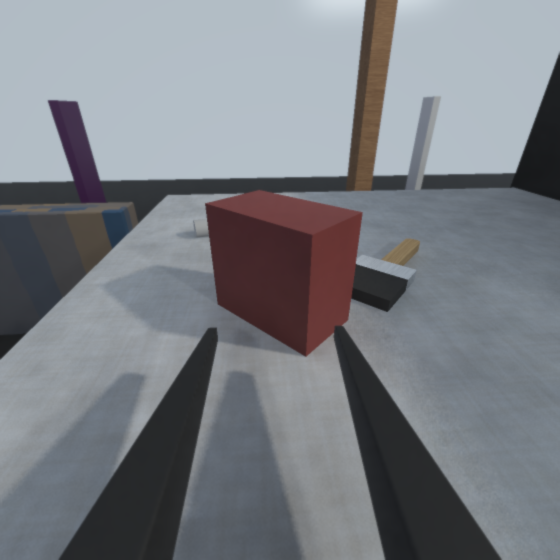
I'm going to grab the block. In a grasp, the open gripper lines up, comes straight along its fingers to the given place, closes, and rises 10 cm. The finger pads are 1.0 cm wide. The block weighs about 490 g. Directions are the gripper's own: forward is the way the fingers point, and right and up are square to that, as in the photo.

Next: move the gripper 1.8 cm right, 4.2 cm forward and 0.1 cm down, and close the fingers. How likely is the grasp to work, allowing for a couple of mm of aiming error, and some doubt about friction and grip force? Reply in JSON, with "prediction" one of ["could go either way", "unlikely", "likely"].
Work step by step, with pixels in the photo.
Open fingertips: (254, 293) and (349, 292)
Their height above the table: 4.5 cm
Way in: clear.
The fingers overlap it by 1.3 cm from their tips.
They meet a corner or a slope.
That's too steep for friction to hold.
Answer: {"prediction": "unlikely"}

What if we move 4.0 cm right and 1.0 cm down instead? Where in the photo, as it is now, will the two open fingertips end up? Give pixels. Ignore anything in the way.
(289, 345) and (402, 343)

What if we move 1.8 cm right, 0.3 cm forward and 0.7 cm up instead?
(249, 319) and (366, 317)

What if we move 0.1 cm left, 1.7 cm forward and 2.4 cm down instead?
(224, 345) and (324, 343)

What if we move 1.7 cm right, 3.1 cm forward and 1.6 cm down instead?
(252, 321) and (349, 319)

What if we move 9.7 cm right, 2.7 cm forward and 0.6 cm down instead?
(374, 311) and (473, 309)

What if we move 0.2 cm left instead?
(213, 333) and (329, 331)

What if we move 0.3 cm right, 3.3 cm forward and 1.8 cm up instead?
(228, 276) and (332, 274)

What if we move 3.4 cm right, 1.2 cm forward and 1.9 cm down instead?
(277, 343) and (381, 341)
